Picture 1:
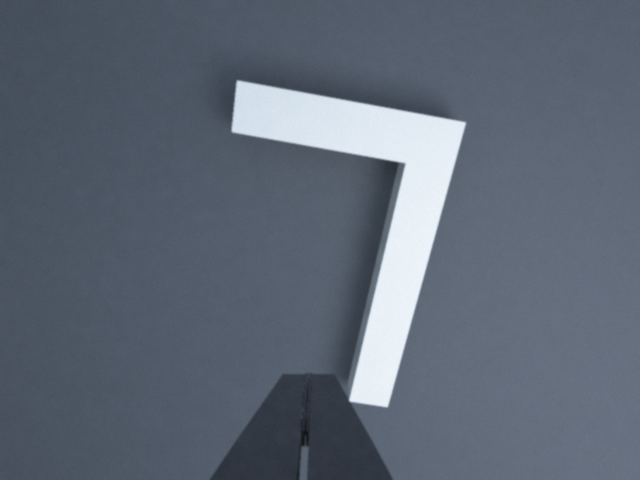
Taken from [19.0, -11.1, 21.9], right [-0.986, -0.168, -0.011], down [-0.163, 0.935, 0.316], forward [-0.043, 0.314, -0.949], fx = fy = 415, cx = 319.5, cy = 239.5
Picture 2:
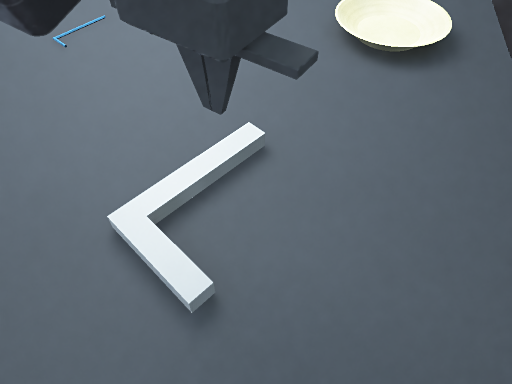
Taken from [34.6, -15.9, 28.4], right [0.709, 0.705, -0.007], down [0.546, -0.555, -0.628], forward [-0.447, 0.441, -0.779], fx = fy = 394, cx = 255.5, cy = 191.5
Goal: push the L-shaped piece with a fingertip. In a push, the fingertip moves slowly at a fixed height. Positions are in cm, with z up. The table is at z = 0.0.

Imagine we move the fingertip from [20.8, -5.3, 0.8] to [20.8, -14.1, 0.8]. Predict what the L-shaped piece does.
It slides, and turns clockwise by about 25° (seen from above).
